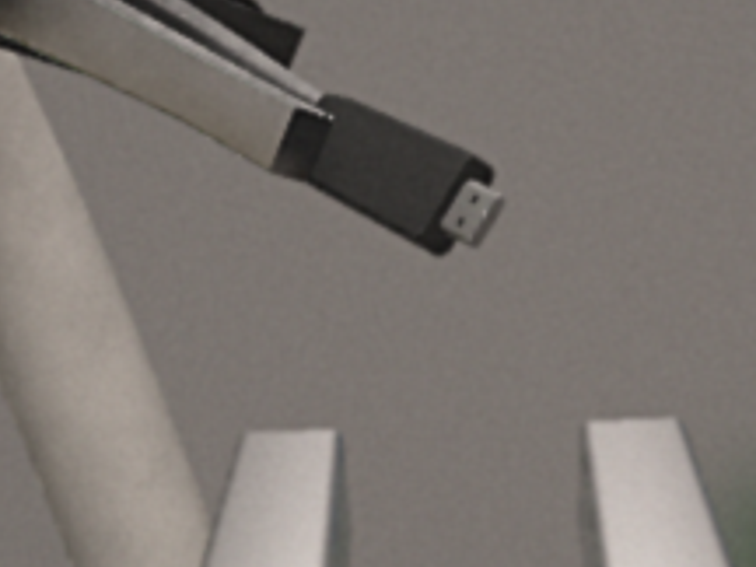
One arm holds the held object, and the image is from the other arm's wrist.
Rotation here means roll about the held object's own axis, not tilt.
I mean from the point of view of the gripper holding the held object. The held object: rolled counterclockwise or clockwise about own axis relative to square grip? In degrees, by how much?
counterclockwise, 13.5°
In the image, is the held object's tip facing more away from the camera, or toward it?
toward
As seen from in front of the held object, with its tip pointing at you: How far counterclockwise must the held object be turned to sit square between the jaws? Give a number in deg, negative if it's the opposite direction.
13.5
